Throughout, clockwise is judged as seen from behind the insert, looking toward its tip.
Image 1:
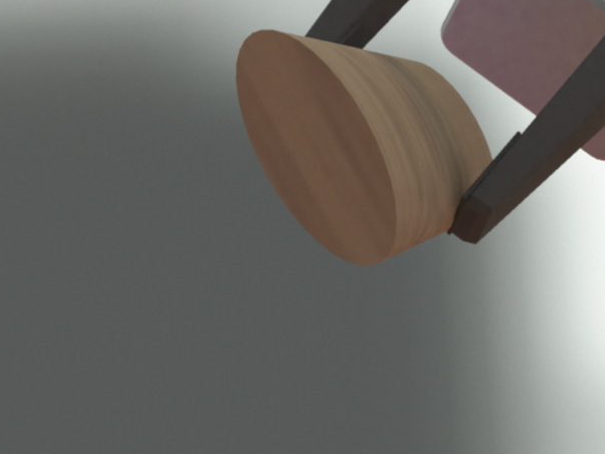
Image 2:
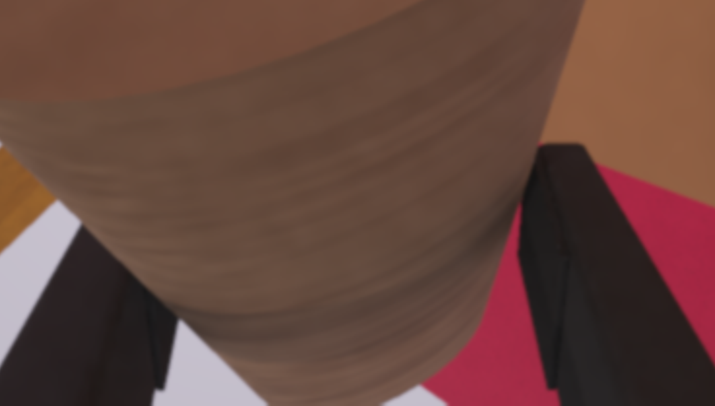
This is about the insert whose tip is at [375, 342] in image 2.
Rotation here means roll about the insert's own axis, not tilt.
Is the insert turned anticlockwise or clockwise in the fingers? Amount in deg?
25 degrees anticlockwise
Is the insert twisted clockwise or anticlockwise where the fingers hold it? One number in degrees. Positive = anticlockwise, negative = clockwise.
25
